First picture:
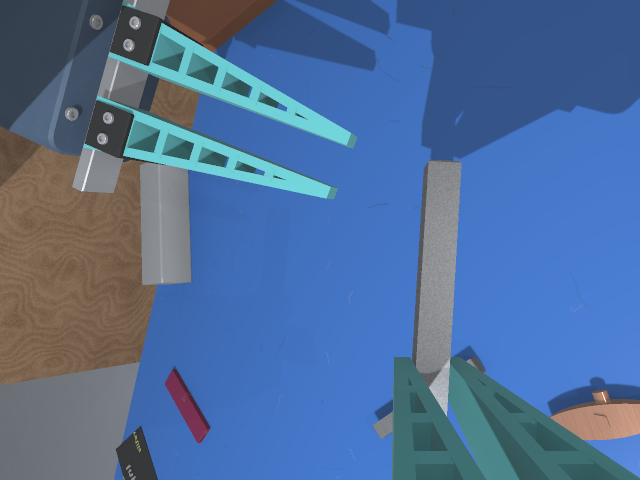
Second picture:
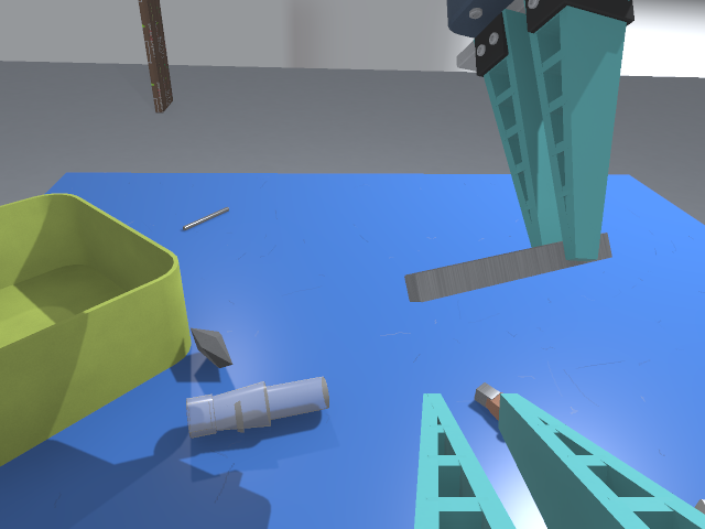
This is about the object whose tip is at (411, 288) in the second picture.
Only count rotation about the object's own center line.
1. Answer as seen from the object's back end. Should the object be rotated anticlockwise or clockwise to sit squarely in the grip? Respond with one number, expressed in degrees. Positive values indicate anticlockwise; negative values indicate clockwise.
-5
